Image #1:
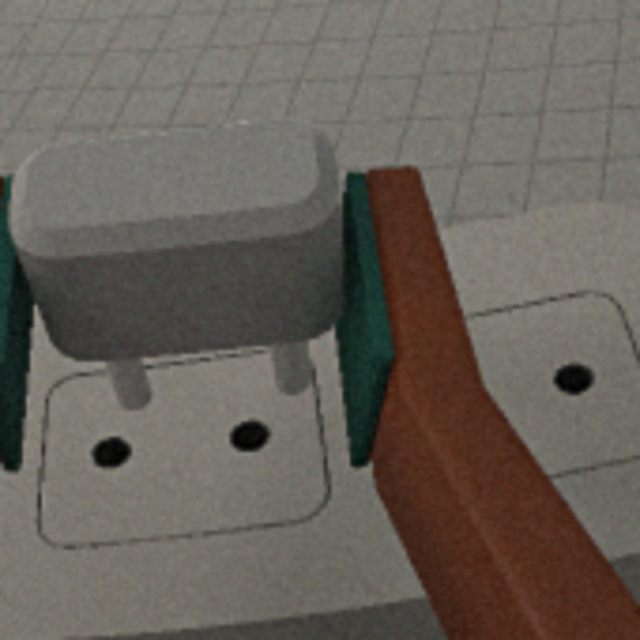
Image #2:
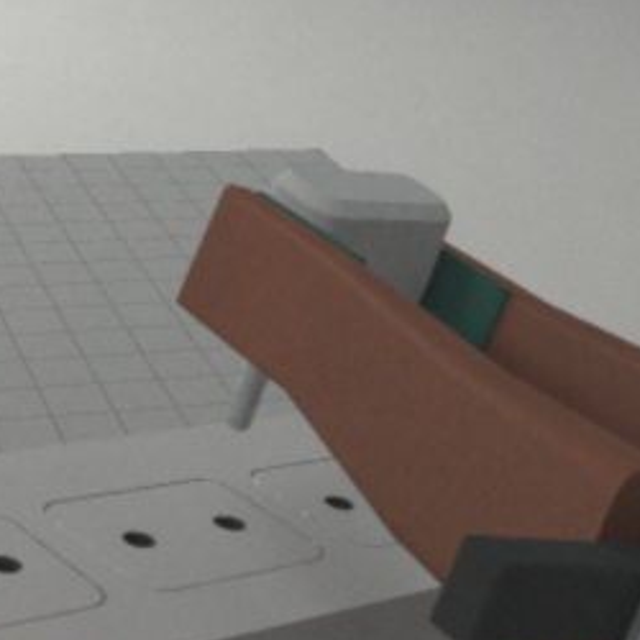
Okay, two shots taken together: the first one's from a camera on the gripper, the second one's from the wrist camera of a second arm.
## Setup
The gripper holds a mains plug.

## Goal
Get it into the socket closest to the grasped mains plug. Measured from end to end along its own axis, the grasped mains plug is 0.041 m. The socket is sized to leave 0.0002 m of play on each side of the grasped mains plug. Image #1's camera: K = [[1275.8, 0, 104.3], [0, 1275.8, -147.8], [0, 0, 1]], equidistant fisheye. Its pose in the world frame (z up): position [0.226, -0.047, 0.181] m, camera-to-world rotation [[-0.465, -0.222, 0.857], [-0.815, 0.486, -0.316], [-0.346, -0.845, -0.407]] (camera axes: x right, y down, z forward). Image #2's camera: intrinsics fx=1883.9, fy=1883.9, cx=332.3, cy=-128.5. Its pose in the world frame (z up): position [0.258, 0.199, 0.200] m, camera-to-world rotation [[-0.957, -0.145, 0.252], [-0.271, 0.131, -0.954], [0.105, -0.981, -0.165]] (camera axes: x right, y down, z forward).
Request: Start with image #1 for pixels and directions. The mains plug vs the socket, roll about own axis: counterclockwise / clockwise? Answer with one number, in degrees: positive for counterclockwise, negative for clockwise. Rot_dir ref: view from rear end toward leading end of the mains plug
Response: -1

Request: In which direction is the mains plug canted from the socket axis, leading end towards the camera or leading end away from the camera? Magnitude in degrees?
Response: 9° away

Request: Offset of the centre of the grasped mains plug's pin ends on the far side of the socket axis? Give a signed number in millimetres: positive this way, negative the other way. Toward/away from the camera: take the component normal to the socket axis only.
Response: -9.3

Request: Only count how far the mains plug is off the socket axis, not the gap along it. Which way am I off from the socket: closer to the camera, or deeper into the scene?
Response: Closer to the camera.

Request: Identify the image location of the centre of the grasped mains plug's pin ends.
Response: [213, 390]

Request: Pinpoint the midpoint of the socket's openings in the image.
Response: [180, 445]

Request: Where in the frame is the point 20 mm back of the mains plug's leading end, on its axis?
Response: [195, 298]

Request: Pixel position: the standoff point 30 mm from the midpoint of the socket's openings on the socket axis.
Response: [138, 299]

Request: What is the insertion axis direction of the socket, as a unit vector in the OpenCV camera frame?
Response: [0.20, 0.88, 0.43]

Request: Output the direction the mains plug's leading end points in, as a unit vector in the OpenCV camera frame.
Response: [0.16, 0.81, 0.56]

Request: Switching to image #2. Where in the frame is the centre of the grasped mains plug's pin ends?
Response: [280, 421]

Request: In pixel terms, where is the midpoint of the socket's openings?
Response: [185, 531]

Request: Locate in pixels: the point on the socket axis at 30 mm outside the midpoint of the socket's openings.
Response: [224, 350]

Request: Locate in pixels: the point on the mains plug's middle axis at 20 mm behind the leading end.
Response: [323, 308]

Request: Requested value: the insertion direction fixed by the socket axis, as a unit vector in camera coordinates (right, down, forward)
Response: [-0.21, 0.98, 0.06]

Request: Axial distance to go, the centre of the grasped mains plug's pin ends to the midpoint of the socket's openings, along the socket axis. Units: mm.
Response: 20.8 mm

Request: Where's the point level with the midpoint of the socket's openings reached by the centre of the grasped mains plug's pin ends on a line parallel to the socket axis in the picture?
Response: [252, 547]

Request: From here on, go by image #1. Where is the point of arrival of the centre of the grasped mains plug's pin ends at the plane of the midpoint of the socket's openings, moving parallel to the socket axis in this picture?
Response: [237, 486]
